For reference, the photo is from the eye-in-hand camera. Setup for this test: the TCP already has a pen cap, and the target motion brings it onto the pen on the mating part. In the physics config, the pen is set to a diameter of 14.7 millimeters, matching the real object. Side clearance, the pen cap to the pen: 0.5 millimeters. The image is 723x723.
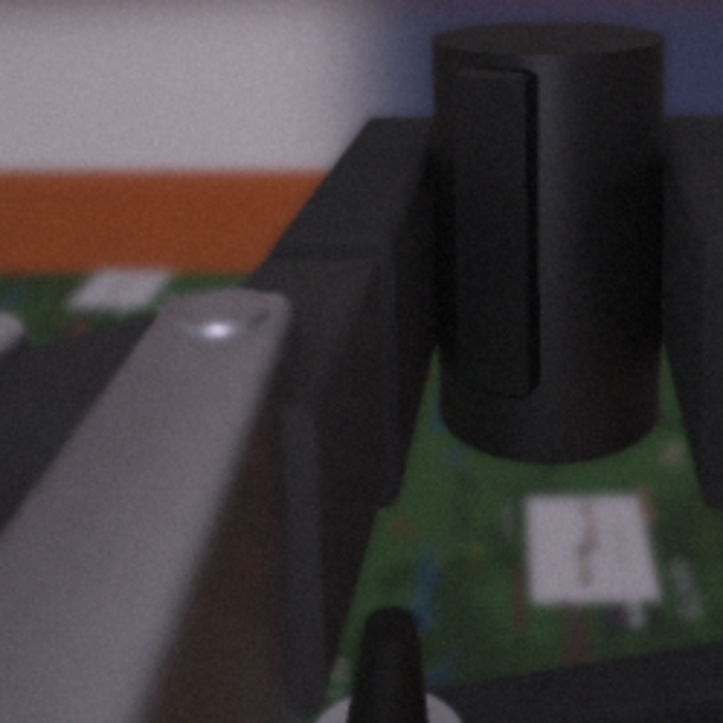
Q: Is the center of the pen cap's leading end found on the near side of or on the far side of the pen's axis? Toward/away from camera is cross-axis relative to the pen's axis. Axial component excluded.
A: far side
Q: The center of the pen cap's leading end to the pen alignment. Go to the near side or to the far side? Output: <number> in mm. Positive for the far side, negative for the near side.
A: -11
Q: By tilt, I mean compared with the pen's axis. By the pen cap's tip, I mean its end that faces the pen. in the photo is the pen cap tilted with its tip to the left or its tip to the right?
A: right
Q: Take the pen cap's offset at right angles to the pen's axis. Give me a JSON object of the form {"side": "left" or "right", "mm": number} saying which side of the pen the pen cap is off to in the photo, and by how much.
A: {"side": "right", "mm": 13}
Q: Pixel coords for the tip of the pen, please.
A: [390, 623]
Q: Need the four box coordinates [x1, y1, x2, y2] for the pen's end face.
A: [363, 605, 417, 642]
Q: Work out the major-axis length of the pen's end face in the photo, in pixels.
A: 55 px
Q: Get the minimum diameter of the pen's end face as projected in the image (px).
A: 37 px
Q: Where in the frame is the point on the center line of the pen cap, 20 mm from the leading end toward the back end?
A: [548, 191]
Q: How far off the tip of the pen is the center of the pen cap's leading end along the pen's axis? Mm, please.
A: 13 mm
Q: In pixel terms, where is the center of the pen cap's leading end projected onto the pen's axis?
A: [395, 469]
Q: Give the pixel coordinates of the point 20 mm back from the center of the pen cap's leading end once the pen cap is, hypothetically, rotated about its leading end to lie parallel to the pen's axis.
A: [560, 191]
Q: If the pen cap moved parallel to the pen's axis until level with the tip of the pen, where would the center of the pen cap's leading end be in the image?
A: [542, 546]
